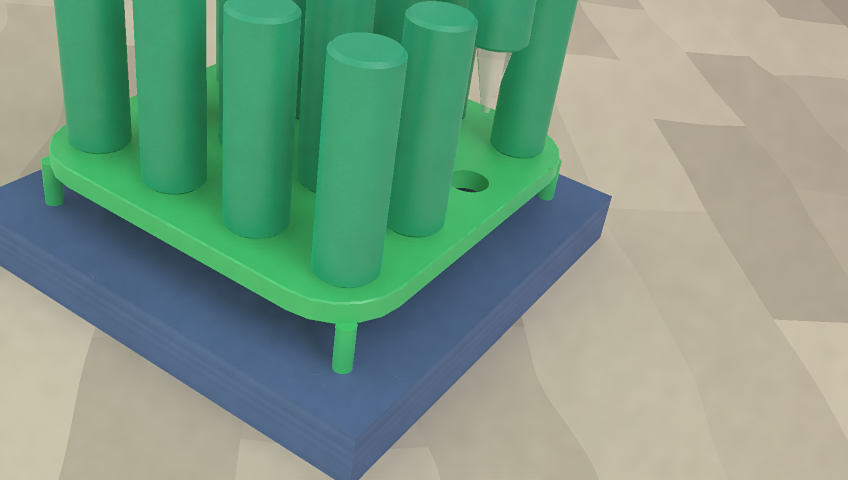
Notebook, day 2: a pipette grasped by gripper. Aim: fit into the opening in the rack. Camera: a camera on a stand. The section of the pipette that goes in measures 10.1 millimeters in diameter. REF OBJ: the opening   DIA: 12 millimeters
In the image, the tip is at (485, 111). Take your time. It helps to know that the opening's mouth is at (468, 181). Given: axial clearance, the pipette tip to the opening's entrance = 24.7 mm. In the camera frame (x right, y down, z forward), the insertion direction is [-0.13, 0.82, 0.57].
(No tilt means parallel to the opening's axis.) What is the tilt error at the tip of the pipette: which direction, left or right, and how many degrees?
Right, 2°

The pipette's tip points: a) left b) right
b

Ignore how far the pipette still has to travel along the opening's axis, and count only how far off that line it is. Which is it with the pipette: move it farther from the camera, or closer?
Move it farther from the camera, 4.7 mm.

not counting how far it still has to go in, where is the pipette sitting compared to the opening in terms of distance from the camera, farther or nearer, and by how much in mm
nearer, 4.7 mm

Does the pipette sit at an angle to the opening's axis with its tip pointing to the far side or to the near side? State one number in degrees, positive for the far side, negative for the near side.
-2
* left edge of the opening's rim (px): (447, 177)
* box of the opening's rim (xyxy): [447, 170, 488, 192]
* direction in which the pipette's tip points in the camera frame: [-0.11, 0.84, 0.53]
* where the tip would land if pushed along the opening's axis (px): (470, 190)
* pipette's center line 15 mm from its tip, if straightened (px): (494, 59)
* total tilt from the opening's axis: 3 deg
